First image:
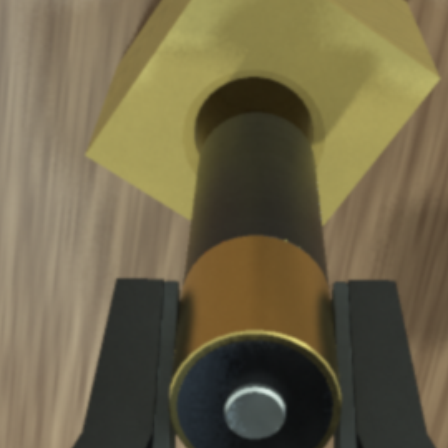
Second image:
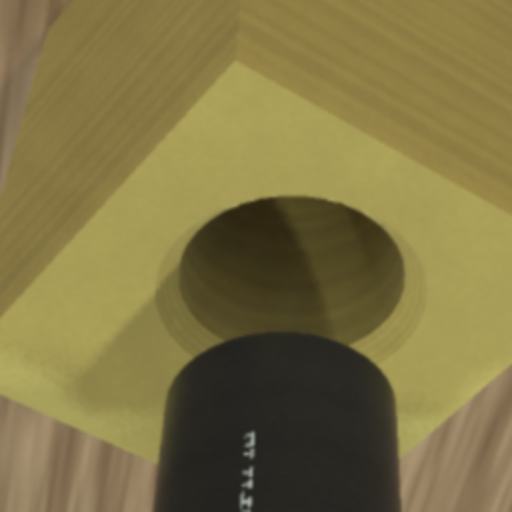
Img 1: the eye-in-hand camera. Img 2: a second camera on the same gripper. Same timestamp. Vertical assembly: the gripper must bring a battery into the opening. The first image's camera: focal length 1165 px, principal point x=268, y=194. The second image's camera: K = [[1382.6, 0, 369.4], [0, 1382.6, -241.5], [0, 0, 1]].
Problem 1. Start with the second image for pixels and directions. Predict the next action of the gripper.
It's lined up and straight, so push it straight in.
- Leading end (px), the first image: x=256, y=166
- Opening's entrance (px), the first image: x=253, y=138
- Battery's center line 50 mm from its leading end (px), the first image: x=255, y=333
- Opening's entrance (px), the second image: x=291, y=295
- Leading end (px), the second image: x=281, y=407
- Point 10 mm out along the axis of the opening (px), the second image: x=288, y=396
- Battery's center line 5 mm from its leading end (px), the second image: x=279, y=465
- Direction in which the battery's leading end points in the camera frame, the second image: [-0.02, -0.47, 0.88]
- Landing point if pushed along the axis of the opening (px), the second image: x=285, y=292
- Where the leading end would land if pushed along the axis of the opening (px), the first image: x=257, y=140
